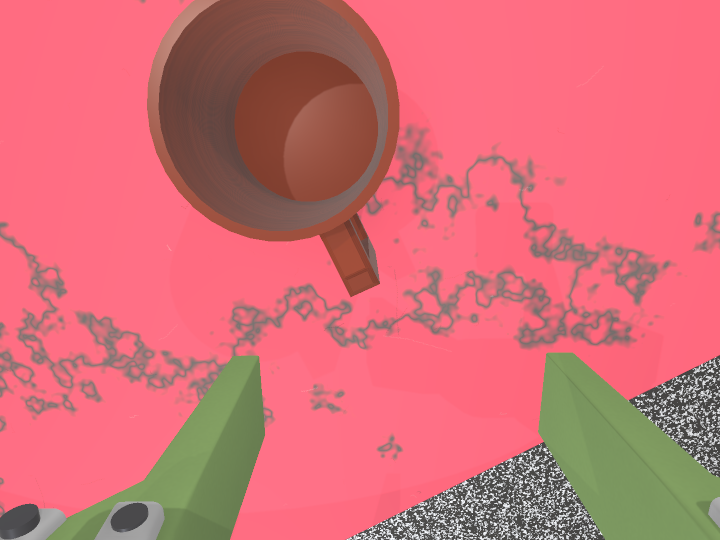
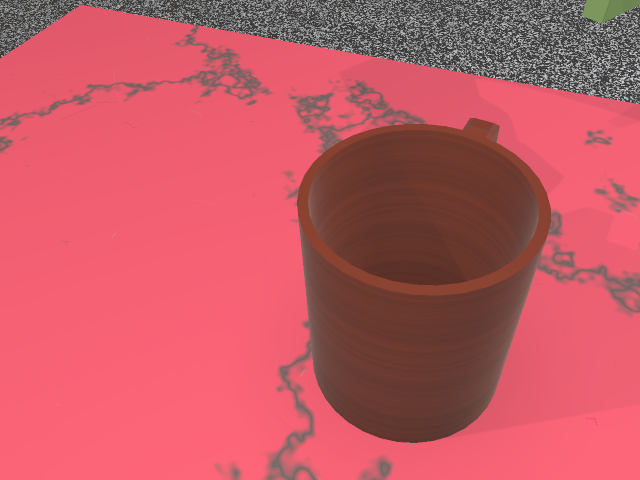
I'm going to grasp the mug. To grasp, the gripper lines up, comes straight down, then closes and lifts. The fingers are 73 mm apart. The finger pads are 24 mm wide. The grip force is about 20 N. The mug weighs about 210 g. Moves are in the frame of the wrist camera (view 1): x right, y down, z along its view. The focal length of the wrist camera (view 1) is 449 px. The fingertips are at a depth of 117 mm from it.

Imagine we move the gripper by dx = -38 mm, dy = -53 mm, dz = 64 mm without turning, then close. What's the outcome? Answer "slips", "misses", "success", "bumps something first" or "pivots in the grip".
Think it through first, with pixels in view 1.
Open fingertips: (202, 219) and (383, 217)
Their height above the table: 53 mm
Way in: clear.
The fingers overlap it by 36 mm from their tips.
Width at the pads: 56 mm
Once gripped, the pads press on it head-on.
Weight: about 210 g
Center of mass: (303, 140), 28 mm horizontally from the middle of where it's gripped
The pads can hold that.
Answer: success

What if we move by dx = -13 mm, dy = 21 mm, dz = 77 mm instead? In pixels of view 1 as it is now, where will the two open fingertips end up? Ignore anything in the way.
(270, 395) and (438, 393)

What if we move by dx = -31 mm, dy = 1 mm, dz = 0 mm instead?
(143, 400) and (422, 397)

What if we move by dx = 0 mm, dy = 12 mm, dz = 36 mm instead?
(284, 400) and (498, 398)

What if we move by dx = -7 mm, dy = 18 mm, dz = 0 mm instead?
(234, 463) and (514, 461)

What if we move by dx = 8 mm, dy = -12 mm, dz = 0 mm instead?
(294, 351) and (573, 348)

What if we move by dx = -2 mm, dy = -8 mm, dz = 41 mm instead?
(280, 340) and (487, 338)

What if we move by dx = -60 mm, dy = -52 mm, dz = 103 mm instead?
(185, 230) and (334, 229)
